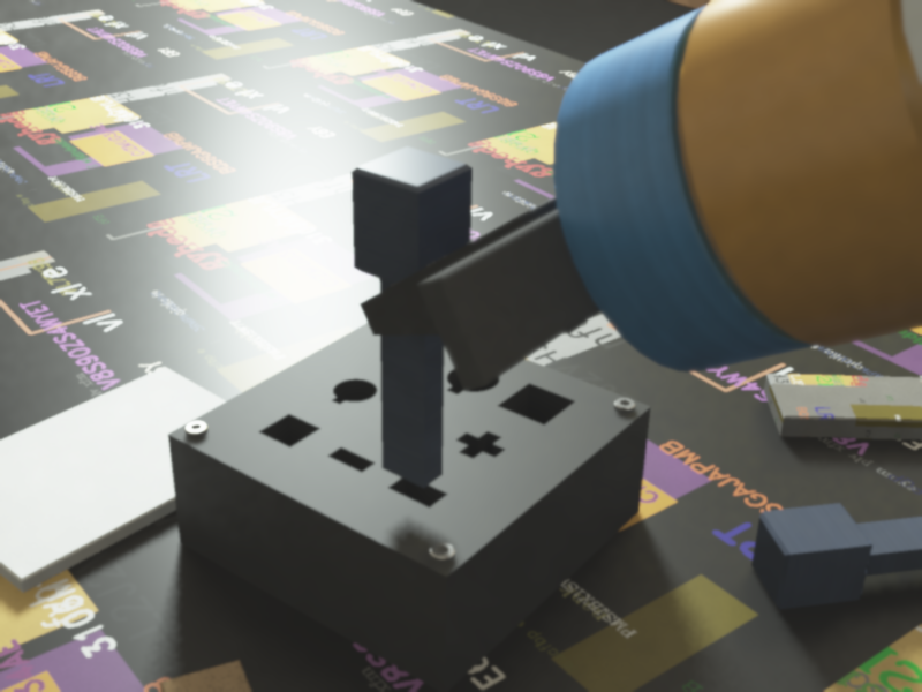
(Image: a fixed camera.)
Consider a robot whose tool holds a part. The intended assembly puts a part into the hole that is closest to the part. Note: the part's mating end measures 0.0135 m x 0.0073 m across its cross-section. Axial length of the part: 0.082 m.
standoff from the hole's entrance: 0.77 cm

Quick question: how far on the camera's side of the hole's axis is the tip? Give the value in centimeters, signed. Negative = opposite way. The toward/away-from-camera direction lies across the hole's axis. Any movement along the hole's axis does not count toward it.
0.31
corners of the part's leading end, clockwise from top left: (384, 469), (401, 458), (439, 476), (423, 488)
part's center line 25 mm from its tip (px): (412, 387)
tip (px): (412, 473)
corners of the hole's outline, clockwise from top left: (387, 487), (406, 474), (448, 493), (429, 507)

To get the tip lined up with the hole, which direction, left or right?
right

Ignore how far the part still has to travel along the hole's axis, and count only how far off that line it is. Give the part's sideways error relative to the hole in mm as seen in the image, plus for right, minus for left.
-1.4 mm

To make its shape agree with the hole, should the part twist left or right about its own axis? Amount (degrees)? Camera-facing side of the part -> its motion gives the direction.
0°
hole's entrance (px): (417, 490)
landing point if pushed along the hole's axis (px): (412, 498)
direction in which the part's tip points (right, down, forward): [-0.02, 0.87, 0.49]
